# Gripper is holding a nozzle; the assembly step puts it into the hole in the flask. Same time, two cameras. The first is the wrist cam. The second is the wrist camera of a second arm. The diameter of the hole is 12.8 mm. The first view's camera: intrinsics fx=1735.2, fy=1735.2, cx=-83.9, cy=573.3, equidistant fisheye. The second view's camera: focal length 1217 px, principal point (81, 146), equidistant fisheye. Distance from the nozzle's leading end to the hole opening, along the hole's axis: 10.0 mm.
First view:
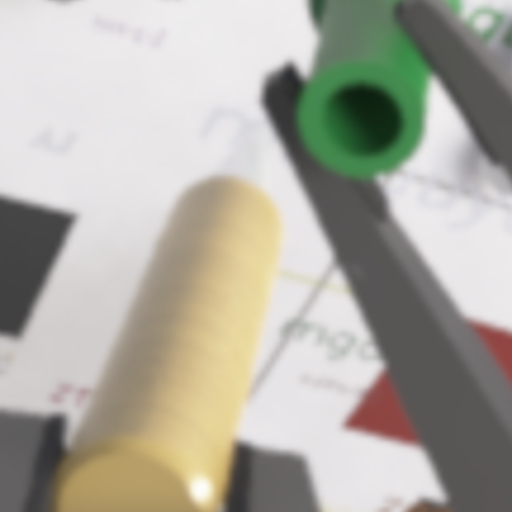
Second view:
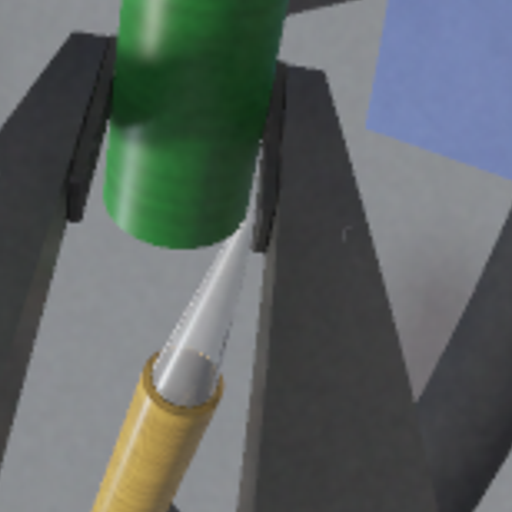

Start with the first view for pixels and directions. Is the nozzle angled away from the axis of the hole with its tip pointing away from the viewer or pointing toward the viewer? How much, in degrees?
Away, 9°
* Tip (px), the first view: (259, 127)
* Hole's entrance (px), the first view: (362, 120)
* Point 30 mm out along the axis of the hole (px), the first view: (346, 209)
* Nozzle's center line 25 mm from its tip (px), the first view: (242, 179)
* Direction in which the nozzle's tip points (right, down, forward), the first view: [0.27, -0.51, 0.82]
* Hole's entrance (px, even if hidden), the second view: (175, 197)
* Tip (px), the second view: (250, 215)
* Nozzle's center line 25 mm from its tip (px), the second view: (211, 313)
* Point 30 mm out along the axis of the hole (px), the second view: (153, 343)
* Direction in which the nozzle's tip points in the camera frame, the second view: [0.15, -0.67, -0.72]
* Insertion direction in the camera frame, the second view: [0.06, -0.76, -0.64]
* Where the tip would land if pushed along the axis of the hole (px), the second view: (260, 163)
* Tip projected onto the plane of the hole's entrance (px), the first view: (267, 100)
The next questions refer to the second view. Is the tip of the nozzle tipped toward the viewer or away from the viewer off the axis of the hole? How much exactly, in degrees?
Toward, 6°
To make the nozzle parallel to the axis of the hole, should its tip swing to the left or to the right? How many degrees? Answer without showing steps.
Left, 6°
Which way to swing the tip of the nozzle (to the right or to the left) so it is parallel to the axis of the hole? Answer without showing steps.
Left
